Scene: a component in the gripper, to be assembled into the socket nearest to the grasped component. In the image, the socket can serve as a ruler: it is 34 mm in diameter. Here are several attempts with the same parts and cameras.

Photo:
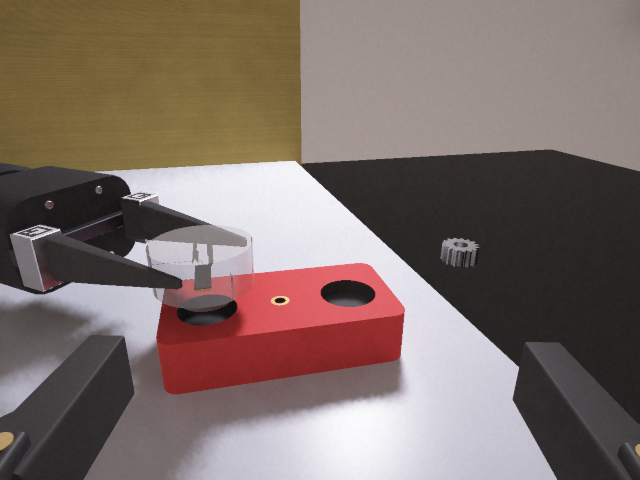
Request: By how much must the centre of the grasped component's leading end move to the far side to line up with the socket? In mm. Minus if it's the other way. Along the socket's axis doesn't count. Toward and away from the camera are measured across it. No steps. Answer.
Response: 0.0
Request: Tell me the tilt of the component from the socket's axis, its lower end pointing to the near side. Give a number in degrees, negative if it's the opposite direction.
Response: 0
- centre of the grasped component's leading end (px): (206, 298)
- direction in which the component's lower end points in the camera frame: [-0.01, 0.93, 0.38]

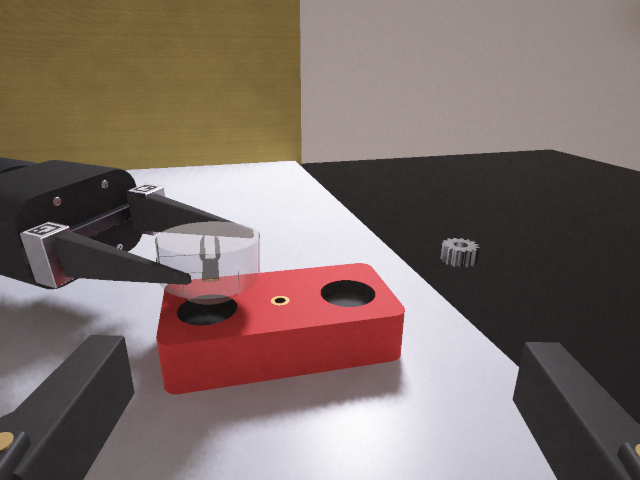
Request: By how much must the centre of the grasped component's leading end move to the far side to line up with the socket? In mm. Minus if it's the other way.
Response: -2.0
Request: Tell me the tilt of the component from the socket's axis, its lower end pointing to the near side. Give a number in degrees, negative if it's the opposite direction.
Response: 3
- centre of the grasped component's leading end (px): (212, 292)
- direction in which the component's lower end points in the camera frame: [-0.03, 0.94, 0.33]

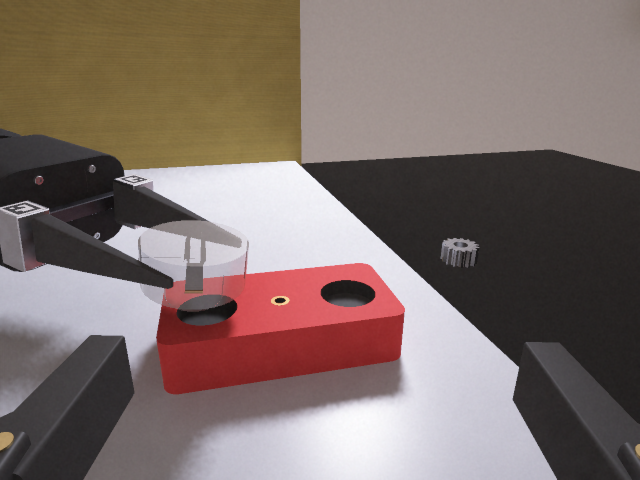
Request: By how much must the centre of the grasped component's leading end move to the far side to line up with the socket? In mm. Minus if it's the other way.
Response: 3.4
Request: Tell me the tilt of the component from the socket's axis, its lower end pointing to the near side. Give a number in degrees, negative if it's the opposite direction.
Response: -4
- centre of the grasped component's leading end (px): (193, 296)
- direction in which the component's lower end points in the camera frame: [-0.14, 0.90, 0.40]

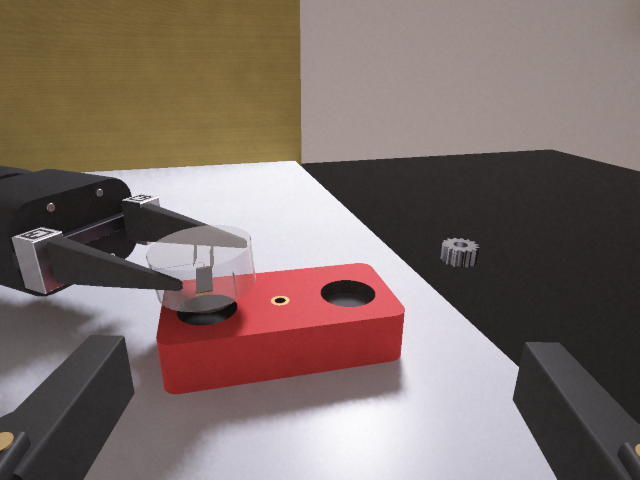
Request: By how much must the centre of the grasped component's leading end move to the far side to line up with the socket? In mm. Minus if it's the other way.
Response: -2.3
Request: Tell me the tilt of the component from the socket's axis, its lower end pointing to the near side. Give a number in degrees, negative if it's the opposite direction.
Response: -2
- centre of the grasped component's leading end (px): (210, 298)
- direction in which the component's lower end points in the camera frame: [0.06, 0.90, 0.43]

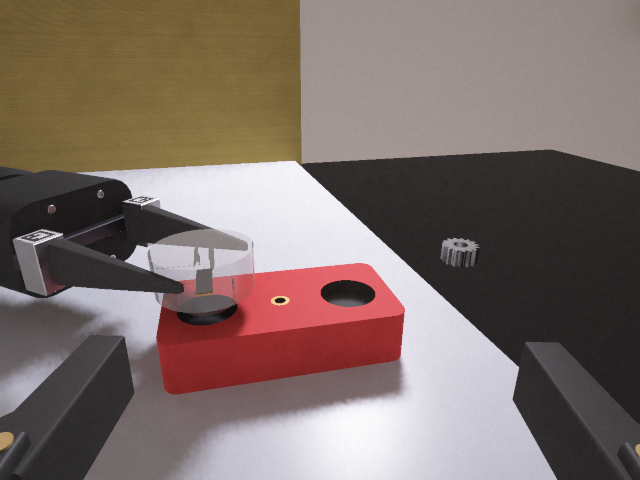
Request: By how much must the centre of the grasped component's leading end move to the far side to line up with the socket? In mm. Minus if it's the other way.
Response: -0.6
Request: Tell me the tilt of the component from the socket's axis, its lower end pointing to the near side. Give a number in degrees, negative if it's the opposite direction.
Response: 0
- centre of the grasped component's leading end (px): (207, 301)
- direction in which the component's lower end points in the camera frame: [0.00, 0.92, 0.38]

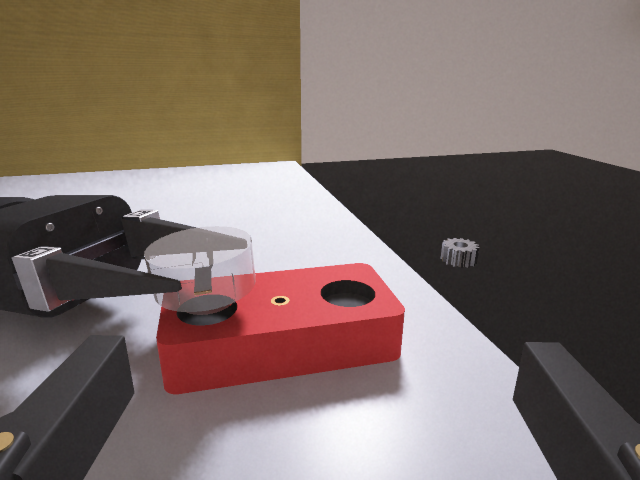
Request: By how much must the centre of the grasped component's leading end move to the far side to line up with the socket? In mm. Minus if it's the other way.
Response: 3.3
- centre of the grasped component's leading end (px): (208, 300)
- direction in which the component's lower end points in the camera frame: [0.05, 0.92, 0.39]

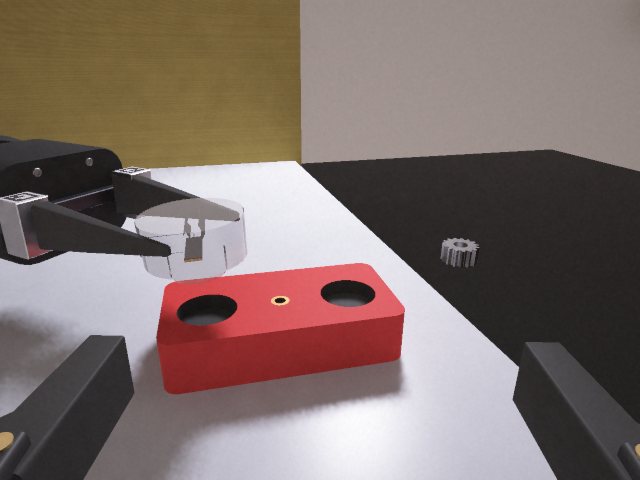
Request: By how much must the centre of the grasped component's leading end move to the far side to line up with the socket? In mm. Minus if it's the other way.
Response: -1.6
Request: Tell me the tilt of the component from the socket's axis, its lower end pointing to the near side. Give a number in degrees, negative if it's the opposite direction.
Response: 0
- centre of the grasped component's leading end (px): (199, 271)
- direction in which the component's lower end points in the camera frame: [0.03, 0.92, 0.39]

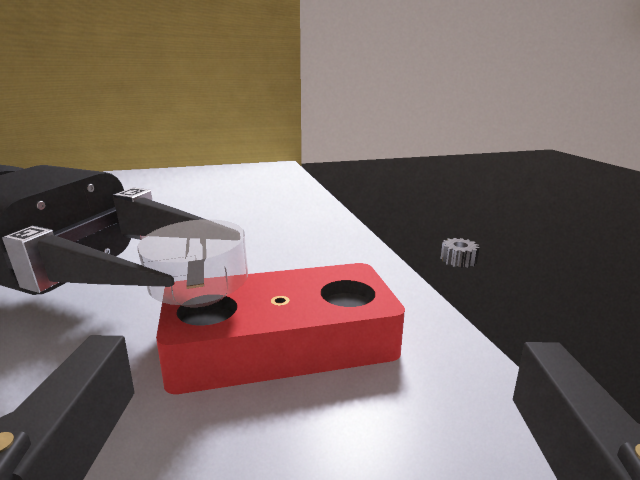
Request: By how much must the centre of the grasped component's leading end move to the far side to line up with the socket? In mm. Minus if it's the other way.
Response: -2.1
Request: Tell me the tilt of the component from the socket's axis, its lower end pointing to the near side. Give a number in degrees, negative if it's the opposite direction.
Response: -1
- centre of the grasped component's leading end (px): (201, 293)
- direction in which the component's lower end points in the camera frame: [0.03, 0.91, 0.41]
